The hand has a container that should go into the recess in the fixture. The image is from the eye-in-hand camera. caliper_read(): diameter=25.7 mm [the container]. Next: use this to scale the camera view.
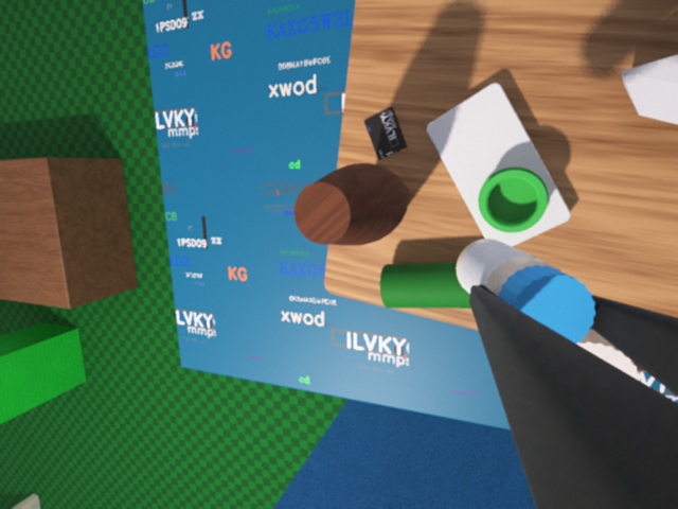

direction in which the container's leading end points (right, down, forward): [0.02, -0.20, 0.98]
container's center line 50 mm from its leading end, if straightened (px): [476, 299]
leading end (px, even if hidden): [484, 266]
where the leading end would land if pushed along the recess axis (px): [491, 236]
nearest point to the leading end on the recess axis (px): [514, 217]
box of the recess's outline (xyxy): [487, 178, 538, 225]
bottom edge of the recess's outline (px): [510, 225]
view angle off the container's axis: 22.3°
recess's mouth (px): [512, 202]
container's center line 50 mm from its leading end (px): [534, 301]
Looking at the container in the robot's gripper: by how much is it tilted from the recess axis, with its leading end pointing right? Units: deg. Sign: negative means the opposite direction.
-20.7
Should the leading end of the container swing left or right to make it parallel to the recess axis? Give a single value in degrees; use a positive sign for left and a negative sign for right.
-20.7
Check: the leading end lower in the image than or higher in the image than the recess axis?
lower
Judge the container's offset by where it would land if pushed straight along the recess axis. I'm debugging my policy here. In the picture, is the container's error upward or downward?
Downward
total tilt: 20.7°
